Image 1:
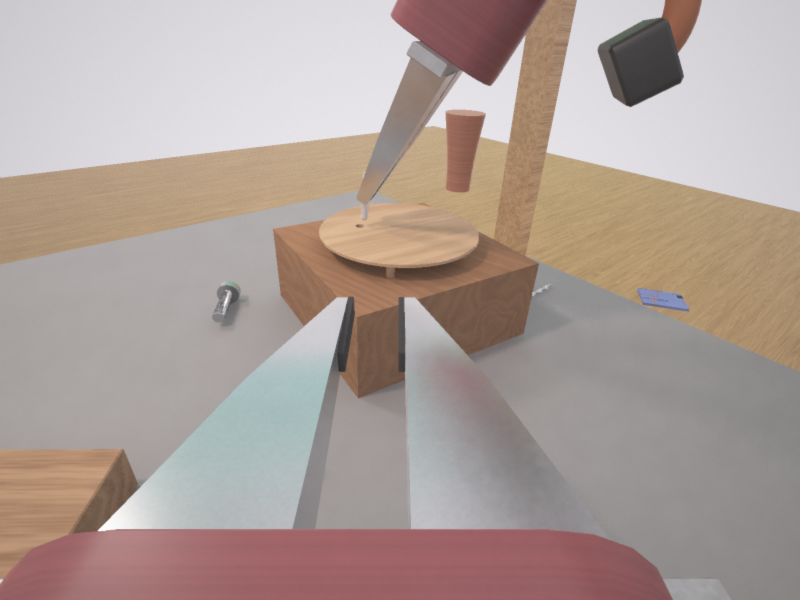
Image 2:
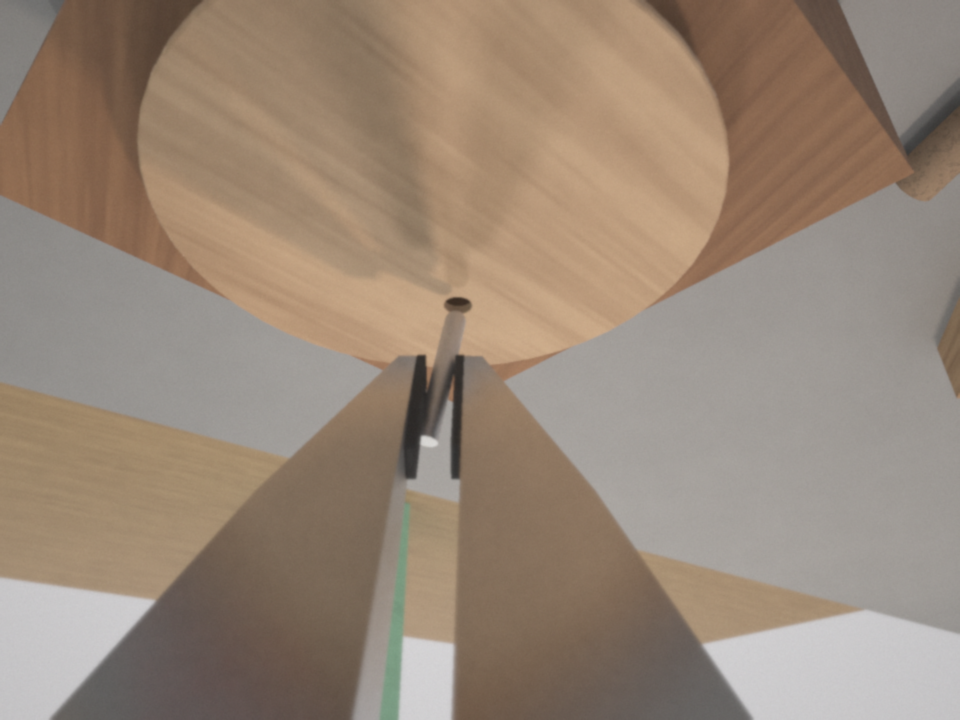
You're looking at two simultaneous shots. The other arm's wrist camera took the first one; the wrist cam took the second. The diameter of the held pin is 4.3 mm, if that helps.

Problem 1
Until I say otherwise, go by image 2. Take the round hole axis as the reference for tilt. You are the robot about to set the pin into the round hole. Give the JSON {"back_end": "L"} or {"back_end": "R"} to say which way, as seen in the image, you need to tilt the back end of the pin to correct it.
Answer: {"back_end": "R"}
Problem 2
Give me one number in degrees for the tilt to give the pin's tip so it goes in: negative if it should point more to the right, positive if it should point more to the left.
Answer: +10°
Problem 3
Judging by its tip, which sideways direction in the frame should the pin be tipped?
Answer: Left
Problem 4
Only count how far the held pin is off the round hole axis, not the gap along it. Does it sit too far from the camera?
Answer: No.
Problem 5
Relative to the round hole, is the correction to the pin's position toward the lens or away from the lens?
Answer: Away from the lens
